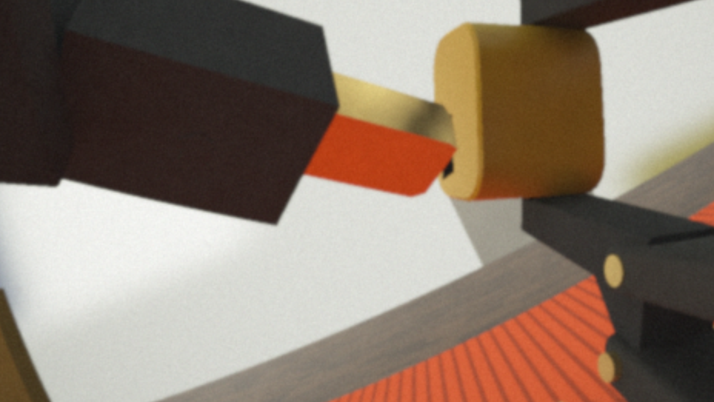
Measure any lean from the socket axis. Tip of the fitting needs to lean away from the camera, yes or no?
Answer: No

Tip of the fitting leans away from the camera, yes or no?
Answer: Yes

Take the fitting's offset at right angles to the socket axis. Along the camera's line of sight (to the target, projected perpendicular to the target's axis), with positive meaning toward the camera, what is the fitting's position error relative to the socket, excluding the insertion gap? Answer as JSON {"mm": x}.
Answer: {"mm": 31.6}

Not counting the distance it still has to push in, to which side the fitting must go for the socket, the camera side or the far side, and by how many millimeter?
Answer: To the far side, 31.6 mm.

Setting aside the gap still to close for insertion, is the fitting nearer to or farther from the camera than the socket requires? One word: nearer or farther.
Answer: nearer

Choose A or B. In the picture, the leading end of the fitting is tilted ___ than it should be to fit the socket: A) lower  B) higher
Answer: A

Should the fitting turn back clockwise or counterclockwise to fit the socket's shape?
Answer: counterclockwise

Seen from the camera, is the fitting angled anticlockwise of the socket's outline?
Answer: No

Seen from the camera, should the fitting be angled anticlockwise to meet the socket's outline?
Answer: Yes

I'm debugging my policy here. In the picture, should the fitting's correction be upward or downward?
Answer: Upward

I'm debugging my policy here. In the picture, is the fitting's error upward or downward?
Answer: Downward
